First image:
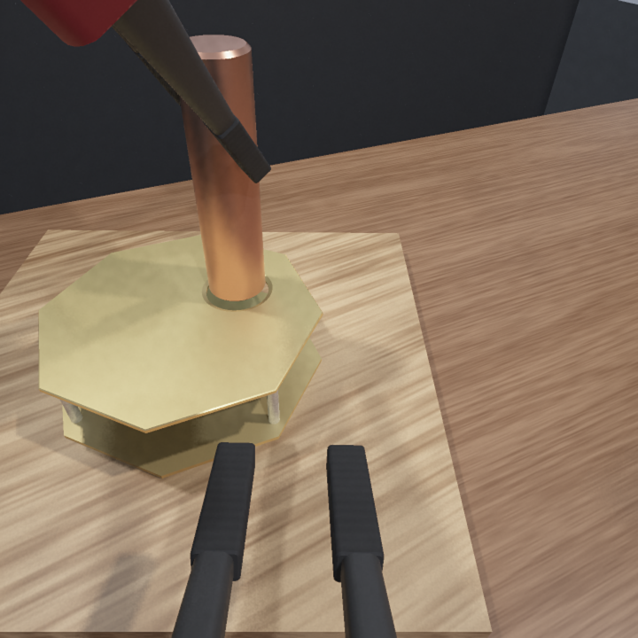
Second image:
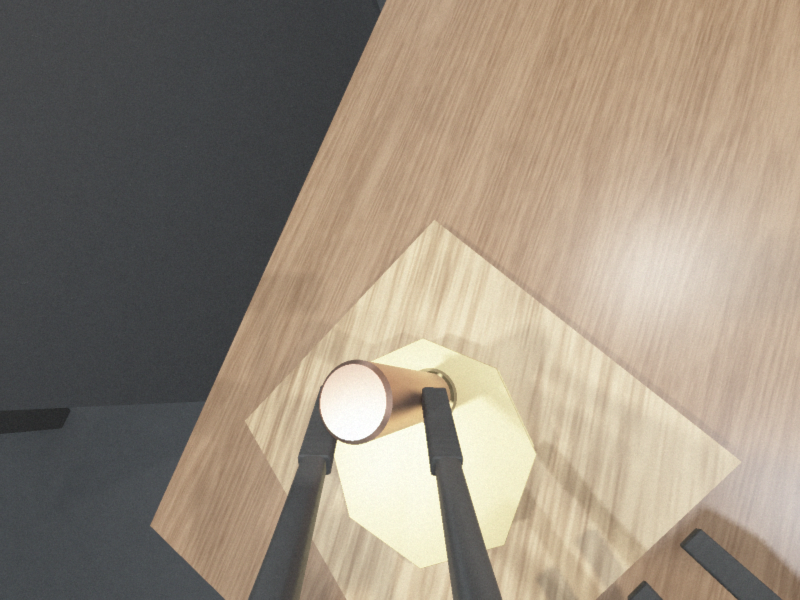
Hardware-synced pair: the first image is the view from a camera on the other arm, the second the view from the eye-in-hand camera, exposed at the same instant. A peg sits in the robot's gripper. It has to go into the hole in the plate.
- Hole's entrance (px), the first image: (237, 288)
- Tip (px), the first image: (237, 285)
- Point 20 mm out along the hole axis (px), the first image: (233, 254)
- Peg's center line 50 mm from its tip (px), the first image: (227, 191)
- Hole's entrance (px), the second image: (430, 395)
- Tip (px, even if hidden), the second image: (429, 395)
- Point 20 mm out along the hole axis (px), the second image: (421, 396)
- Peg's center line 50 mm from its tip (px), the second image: (404, 396)
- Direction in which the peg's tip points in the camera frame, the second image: [0.32, 0.25, 0.91]
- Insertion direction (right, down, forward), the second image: [0.33, 0.25, 0.91]
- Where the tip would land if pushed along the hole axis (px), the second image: (430, 395)
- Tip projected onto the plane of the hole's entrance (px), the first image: (237, 288)
